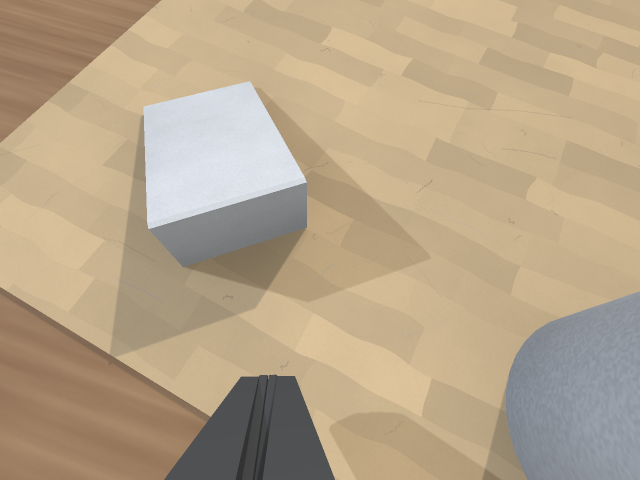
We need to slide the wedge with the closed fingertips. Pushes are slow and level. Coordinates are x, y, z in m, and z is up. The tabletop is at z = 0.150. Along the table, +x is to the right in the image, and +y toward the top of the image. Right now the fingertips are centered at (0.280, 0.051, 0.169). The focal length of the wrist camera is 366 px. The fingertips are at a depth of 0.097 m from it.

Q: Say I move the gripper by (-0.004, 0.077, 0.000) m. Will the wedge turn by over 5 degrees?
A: Yes.

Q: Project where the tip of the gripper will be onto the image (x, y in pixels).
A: (270, 150)

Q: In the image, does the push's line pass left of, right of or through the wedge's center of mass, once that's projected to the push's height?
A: Right of it
